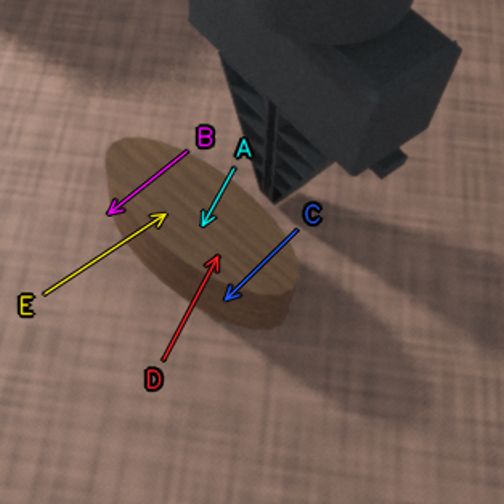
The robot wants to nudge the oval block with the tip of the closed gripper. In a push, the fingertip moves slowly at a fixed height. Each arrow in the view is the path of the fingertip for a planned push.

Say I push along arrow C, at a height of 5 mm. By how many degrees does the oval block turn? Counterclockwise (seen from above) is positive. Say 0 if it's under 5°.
-37
